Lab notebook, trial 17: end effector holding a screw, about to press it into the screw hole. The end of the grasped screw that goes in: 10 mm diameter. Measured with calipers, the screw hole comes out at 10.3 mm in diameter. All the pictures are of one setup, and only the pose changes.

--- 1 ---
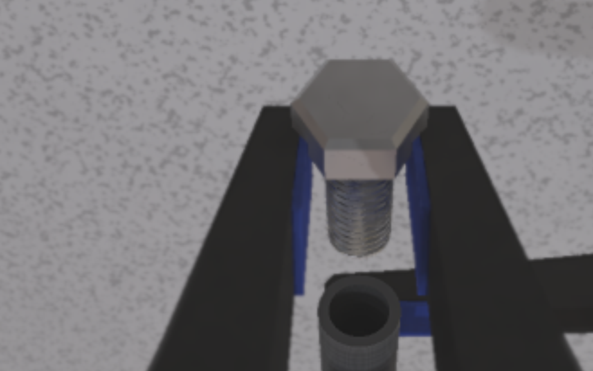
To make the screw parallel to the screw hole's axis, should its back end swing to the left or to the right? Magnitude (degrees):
0 degrees
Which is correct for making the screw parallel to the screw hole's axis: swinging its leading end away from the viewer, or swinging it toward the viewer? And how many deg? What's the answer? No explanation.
0 degrees
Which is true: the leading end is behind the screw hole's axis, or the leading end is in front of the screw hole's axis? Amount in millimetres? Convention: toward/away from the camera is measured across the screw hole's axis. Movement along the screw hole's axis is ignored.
Behind, 2.0 mm
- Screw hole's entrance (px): (359, 310)

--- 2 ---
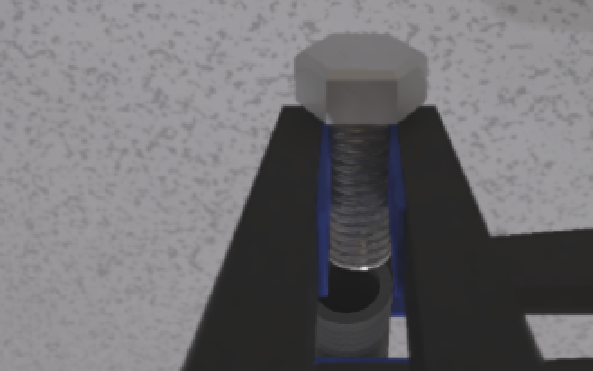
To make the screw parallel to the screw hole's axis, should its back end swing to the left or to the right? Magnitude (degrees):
Left, 1 degree
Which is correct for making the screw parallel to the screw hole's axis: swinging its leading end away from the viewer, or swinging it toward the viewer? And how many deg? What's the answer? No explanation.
Away, 25 degrees
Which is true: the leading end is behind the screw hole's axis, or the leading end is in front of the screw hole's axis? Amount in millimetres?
In front, 0.1 mm
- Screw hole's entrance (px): (346, 284)

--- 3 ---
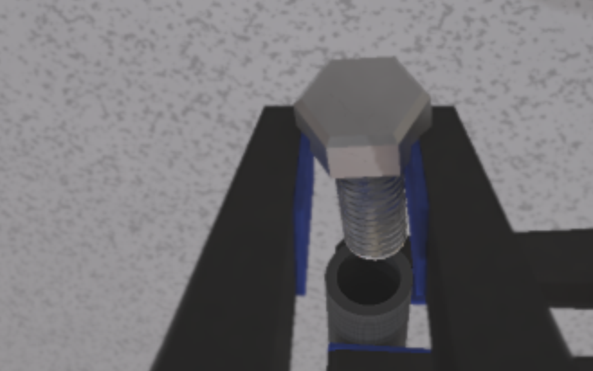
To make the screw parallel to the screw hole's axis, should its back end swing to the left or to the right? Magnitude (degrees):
Right, 4 degrees
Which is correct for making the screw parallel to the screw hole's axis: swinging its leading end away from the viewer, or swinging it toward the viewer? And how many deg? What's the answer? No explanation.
Away, 4 degrees
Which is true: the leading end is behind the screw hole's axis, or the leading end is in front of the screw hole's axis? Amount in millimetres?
Behind, 2.0 mm
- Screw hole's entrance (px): (368, 276)

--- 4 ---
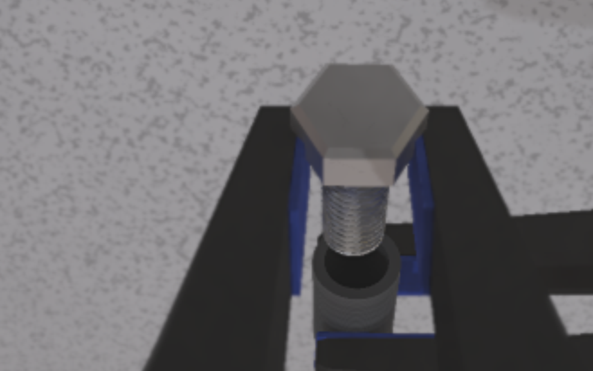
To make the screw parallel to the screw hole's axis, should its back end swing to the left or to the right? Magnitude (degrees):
0 degrees
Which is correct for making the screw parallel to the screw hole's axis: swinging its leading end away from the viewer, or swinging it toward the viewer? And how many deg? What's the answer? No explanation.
Toward, 4 degrees
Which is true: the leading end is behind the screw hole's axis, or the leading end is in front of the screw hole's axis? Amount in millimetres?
Behind, 1.4 mm
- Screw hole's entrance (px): (356, 261)
